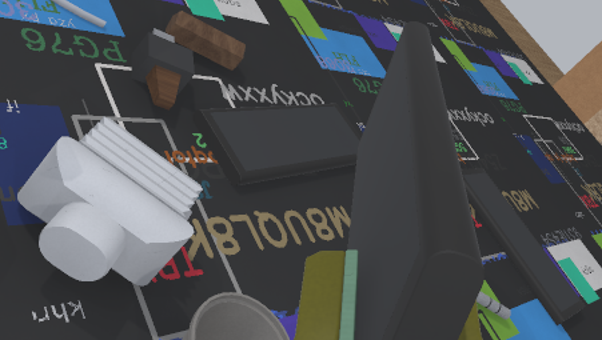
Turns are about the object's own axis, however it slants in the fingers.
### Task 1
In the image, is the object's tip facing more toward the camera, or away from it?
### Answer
away
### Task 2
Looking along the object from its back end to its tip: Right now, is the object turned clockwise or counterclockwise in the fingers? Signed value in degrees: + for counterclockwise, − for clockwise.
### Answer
-20.1
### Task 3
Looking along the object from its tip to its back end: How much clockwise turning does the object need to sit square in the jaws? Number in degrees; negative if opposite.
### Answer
20.1
